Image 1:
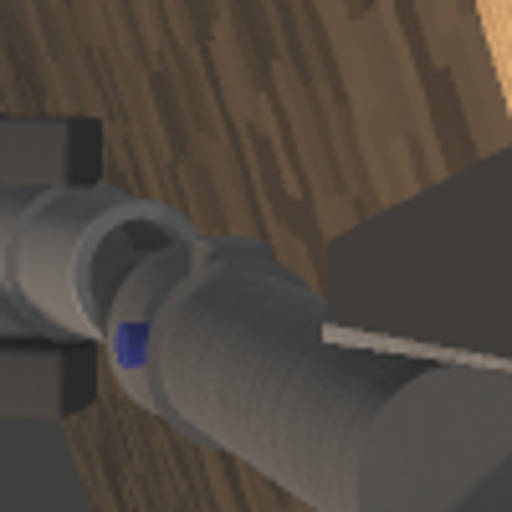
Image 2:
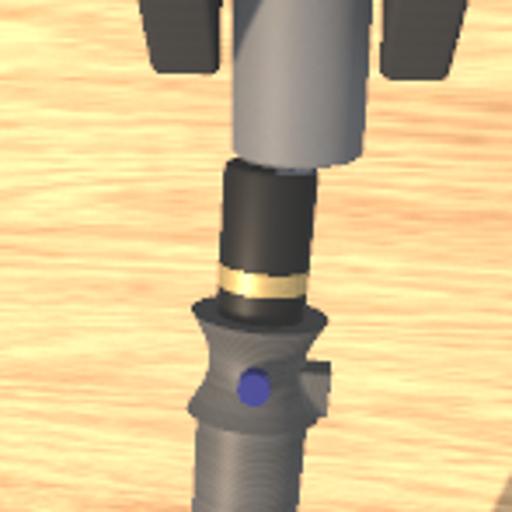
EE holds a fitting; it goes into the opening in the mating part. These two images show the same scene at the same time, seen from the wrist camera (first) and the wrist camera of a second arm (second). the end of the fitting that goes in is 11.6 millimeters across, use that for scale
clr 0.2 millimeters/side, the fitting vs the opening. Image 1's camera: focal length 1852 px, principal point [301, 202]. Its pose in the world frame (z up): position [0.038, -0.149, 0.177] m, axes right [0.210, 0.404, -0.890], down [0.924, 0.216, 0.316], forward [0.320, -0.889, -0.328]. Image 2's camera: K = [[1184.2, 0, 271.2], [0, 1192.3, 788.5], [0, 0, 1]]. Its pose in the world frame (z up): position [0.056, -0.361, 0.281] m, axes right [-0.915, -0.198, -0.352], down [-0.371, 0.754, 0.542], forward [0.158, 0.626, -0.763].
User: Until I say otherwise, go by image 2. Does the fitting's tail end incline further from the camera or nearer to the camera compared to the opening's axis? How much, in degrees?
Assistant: 5° nearer

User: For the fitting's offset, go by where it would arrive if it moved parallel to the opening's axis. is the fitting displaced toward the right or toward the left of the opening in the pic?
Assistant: toward the left

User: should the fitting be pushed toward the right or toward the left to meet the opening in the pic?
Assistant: toward the right

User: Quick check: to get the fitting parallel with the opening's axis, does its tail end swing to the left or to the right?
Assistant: Right

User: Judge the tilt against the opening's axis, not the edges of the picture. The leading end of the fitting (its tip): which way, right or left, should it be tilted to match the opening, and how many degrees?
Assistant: Left, 4°
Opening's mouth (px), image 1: [141, 274]
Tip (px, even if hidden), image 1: [145, 303]
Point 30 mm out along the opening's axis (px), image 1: [262, 298]
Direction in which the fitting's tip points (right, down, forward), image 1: [-0.36, -0.10, 0.93]
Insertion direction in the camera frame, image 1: [-0.45, -0.04, 0.89]
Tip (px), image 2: [271, 165]
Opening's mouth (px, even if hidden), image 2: [297, 152]
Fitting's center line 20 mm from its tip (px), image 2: [258, 336]
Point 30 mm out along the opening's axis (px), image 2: [289, 395]
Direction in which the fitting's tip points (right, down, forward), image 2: [0.09, -0.80, -0.59]
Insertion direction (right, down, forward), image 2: [0.02, -0.75, -0.66]
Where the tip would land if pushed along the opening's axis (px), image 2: [272, 151]
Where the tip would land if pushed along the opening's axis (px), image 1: [140, 302]

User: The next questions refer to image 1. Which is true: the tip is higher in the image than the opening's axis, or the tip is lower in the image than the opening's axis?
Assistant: Lower

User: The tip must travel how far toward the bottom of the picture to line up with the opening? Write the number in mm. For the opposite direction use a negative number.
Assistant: -3.0
